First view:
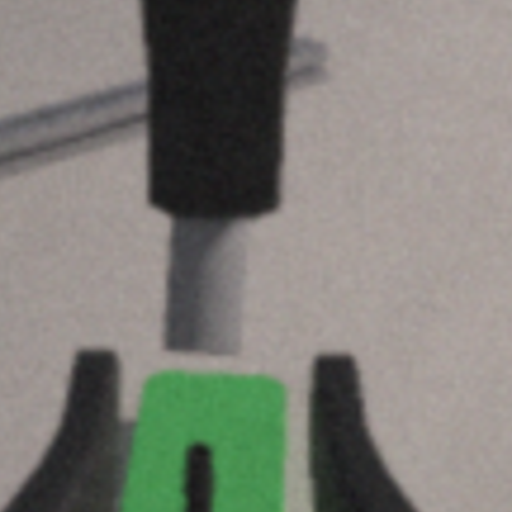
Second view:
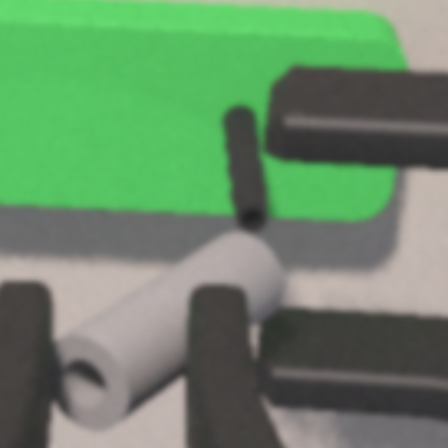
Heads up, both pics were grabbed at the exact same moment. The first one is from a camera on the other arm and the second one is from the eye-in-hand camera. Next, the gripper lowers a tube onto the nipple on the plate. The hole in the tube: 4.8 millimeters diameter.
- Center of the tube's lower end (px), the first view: (201, 353)
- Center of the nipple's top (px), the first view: (199, 450)
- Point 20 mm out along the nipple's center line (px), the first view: (201, 311)
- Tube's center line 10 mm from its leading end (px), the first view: (206, 268)
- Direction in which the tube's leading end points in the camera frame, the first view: [-0.06, 1.00, 0.05]
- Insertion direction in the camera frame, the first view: [-0.02, 0.80, 0.60]
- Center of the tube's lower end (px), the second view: (245, 275)
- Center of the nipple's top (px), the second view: (252, 218)
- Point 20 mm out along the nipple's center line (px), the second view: (263, 307)
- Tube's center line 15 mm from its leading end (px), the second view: (163, 330)
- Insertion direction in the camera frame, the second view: [0.00, -0.50, 0.87]
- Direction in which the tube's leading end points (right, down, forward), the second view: [0.56, -0.38, 0.74]
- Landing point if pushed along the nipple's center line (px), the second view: (238, 218)
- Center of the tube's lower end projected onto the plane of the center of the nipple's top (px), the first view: (200, 443)

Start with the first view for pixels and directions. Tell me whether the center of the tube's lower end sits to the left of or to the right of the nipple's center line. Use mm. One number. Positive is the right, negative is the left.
0.1

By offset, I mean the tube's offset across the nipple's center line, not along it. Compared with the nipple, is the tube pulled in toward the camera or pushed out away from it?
Pushed out

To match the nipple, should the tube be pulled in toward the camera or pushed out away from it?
Pulled in

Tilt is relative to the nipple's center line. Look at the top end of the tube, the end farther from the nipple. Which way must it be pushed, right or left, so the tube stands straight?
Left

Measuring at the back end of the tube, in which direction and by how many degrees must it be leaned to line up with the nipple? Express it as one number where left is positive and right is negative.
+2°

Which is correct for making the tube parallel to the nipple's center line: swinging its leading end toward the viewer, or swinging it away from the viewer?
Away

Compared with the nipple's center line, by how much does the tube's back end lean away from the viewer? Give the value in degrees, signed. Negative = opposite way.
34

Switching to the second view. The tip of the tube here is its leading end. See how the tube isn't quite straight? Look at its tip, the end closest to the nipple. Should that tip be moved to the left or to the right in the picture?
Left
